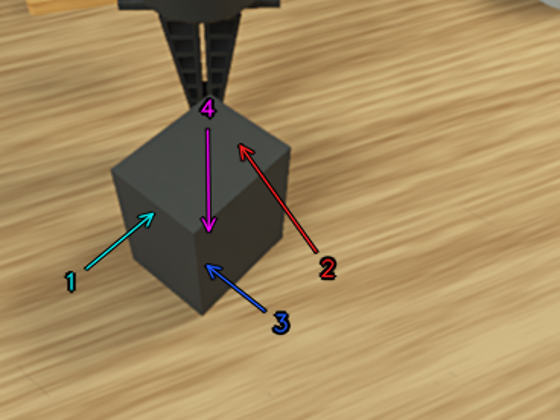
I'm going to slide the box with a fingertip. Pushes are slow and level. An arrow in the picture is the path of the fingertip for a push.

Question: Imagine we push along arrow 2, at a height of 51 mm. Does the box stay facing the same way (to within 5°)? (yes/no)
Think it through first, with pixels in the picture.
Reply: The push goes from (316, 251) to (240, 146).
In the picture, it goes mostly up.
The center of mass is at (206, 207). Projected to the push's height, it's at (205, 198).
The push's line passes right of the center of mass.
Pushing up, right of the center of mass, turns it counterclockwise.
Answer: no
